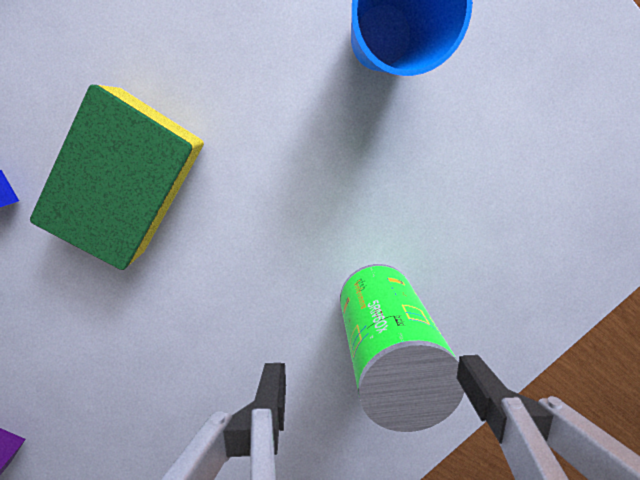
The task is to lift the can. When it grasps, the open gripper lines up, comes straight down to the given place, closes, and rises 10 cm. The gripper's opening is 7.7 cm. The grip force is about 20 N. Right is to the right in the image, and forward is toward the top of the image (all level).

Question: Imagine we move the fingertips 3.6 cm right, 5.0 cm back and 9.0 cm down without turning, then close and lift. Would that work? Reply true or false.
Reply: true

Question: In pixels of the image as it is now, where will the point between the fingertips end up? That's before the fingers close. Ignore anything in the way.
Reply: (396, 343)

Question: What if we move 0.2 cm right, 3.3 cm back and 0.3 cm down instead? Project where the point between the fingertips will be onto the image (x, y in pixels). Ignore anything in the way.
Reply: (372, 422)

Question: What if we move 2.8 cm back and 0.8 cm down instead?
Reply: (366, 407)

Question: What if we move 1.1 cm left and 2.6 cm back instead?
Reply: (346, 417)
